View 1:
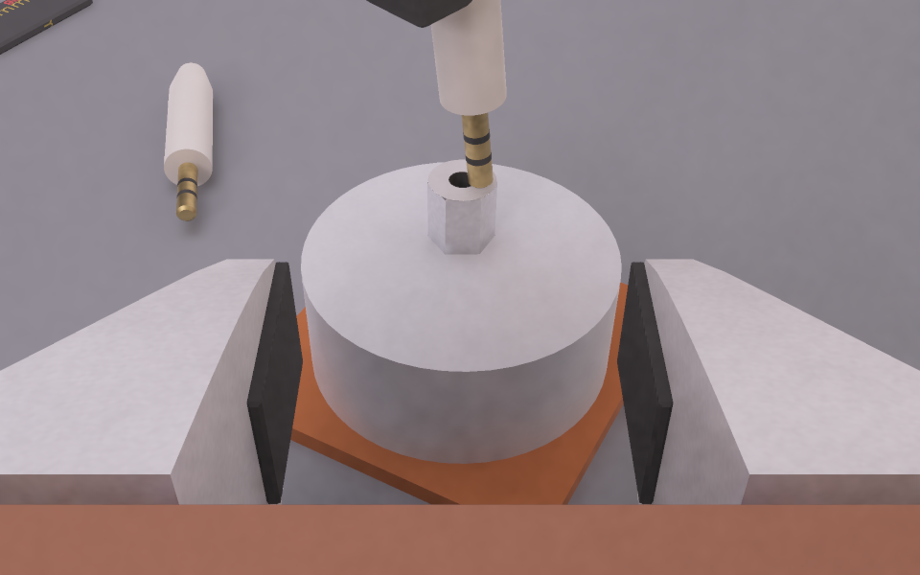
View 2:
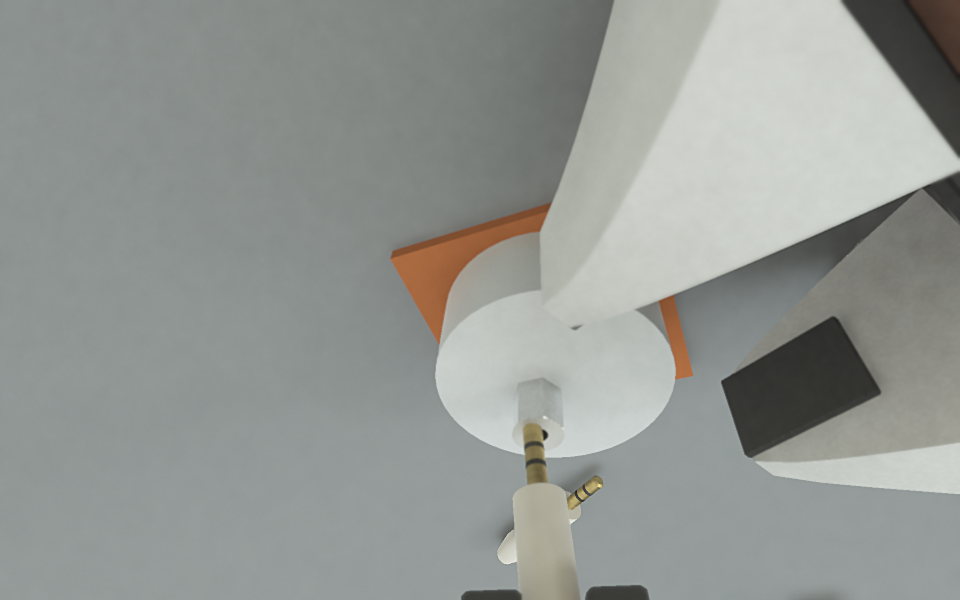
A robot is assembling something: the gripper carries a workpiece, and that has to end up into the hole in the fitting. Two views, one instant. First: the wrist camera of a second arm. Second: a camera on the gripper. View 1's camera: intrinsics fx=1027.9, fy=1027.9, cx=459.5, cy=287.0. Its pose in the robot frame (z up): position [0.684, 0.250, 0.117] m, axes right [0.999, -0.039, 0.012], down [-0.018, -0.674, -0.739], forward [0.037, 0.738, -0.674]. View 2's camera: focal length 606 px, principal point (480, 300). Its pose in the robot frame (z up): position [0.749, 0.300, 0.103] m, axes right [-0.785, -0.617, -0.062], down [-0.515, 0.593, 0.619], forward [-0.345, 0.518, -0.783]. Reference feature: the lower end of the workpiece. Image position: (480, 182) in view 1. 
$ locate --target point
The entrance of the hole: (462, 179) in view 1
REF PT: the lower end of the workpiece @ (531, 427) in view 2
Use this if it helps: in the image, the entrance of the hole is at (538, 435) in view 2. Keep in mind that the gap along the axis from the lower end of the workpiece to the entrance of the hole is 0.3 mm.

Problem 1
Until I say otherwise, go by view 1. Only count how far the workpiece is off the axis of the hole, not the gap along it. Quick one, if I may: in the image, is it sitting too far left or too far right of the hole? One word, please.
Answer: right
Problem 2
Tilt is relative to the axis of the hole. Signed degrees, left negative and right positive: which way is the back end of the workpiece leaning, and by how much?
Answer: -6°
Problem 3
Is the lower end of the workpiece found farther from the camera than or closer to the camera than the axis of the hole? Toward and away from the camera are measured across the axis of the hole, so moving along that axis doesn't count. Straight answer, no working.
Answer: closer
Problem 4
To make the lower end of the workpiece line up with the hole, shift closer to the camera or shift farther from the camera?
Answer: farther
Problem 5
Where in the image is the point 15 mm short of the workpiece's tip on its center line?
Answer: (472, 89)
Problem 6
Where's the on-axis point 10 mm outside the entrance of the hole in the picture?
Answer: (463, 118)
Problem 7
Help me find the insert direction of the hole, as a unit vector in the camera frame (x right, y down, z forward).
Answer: [-0.01, 0.74, 0.67]
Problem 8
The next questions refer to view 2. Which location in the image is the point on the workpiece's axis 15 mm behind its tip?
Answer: (539, 503)
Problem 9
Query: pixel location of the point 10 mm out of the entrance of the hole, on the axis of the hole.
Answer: (538, 481)
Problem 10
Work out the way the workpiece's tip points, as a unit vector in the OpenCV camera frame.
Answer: [-0.02, -0.66, 0.75]
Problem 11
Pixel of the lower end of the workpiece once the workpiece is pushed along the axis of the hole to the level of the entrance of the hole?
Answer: (531, 425)
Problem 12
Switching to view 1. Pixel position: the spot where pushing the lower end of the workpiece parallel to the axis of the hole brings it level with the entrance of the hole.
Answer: (480, 184)
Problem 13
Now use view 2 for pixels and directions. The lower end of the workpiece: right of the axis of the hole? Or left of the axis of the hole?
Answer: left
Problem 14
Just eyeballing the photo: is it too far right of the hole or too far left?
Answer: It's too far left.
